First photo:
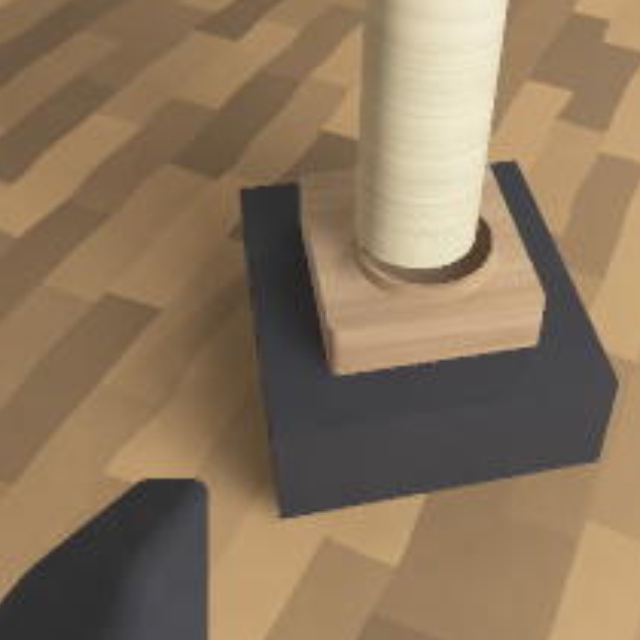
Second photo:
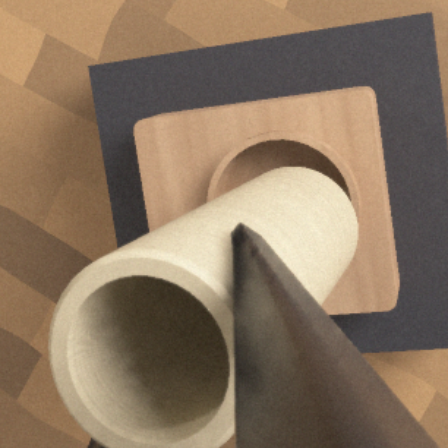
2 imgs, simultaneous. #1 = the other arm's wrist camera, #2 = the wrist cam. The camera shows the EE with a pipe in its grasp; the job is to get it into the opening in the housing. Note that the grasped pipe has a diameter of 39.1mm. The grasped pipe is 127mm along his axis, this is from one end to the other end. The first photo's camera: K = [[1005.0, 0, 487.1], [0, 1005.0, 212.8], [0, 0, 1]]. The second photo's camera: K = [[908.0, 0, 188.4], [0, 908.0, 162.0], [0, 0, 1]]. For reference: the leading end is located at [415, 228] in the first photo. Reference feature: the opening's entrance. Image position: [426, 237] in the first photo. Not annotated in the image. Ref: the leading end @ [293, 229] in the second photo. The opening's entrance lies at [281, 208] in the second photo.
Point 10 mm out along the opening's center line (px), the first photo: [428, 215]
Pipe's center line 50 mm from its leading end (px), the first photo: [427, 96]
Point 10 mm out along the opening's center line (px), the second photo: [275, 215]
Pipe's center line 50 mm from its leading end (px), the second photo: [253, 265]
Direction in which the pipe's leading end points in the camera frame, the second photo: [0.31, -0.11, 0.94]
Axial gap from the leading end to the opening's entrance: 9 mm
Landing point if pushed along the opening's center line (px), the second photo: [298, 223]
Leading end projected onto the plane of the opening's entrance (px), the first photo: [414, 249]

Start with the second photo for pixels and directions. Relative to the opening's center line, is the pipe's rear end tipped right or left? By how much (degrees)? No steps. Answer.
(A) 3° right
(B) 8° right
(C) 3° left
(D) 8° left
C

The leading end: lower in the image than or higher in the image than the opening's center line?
Lower

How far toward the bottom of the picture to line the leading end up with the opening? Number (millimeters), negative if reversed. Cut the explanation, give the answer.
-4

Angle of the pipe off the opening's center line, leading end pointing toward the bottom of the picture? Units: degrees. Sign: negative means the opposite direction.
2

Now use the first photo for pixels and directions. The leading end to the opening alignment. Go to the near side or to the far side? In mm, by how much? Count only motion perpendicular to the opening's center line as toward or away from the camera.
Far side, 6 mm

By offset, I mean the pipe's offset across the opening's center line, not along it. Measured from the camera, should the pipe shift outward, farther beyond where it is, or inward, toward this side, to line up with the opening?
Outward
